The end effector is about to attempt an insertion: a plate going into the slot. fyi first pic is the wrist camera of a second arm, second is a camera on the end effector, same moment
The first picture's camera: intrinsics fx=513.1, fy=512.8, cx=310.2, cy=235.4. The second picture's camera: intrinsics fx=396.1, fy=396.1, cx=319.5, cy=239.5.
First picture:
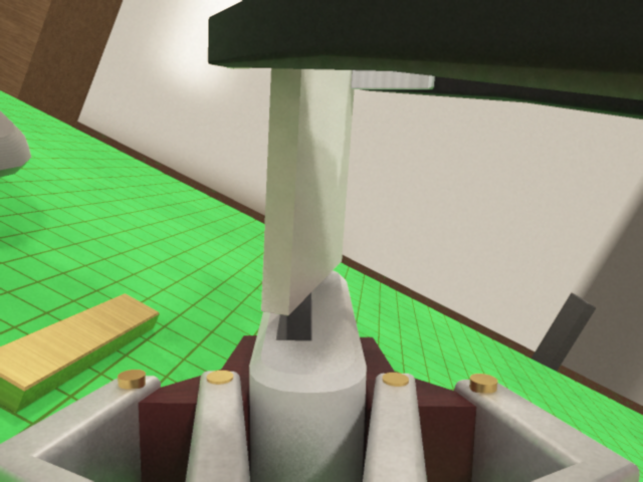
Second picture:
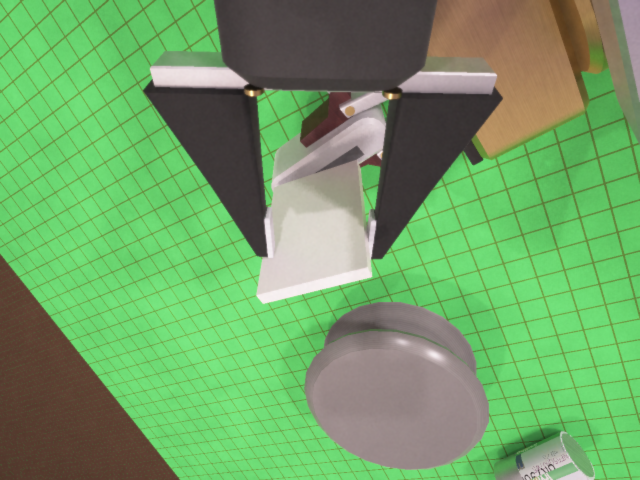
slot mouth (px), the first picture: [297, 299]
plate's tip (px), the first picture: [308, 282]
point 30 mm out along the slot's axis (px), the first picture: [298, 164]
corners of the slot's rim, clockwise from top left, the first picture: [287, 272], [311, 272], [311, 340], [275, 340]
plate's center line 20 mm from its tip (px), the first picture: [313, 195]
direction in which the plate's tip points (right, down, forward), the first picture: [-0.06, 0.98, 0.21]
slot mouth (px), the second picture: [323, 174]
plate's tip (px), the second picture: [316, 177]
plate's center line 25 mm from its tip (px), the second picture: [315, 210]
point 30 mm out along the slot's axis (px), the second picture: [324, 214]
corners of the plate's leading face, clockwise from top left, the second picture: [274, 186], [357, 159], [360, 168], [279, 194]
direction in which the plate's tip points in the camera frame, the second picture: [0.01, -0.69, 0.73]
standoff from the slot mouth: 3 mm
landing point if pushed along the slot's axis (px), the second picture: [316, 173]
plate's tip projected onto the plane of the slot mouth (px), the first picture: [308, 296]
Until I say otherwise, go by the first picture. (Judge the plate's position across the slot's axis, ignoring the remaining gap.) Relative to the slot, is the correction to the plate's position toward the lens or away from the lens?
Toward the lens
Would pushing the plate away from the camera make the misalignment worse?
Yes
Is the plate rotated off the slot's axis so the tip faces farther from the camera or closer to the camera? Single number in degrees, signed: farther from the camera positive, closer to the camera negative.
0
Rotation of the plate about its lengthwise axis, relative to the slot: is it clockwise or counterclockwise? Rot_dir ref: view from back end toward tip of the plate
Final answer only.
clockwise
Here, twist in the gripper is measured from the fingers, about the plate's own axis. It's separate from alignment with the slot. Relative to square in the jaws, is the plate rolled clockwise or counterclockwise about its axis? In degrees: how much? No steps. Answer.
23 degrees counterclockwise
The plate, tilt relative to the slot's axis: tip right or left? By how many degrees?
3 degrees left
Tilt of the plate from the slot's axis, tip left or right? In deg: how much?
3 degrees left
